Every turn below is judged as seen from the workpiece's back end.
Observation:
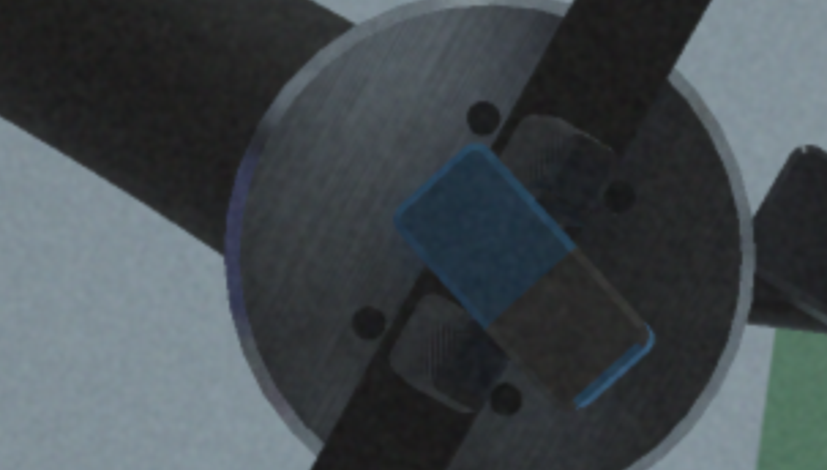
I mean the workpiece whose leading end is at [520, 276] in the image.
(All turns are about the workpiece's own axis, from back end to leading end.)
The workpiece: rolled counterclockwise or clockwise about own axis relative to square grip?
counterclockwise

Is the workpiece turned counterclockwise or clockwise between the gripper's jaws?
counterclockwise

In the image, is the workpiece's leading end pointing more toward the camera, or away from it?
toward
